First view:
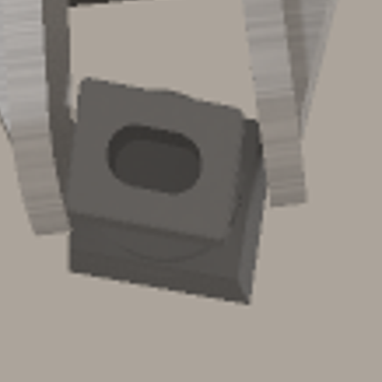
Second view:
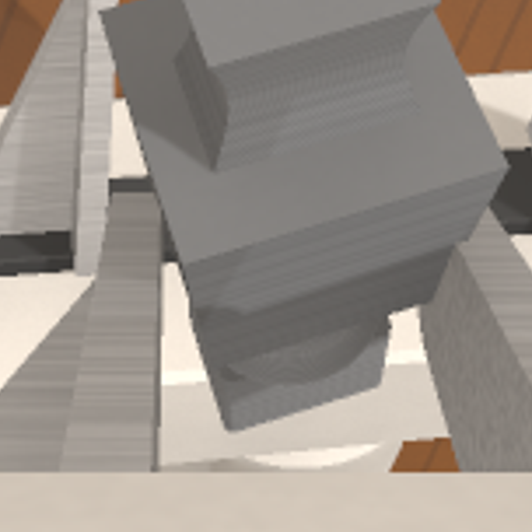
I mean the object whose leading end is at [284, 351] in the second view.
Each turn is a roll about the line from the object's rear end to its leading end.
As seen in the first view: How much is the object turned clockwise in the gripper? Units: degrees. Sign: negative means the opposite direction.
17
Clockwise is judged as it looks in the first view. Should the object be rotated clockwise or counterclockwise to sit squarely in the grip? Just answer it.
counterclockwise
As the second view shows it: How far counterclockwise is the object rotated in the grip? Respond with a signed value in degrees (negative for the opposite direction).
17
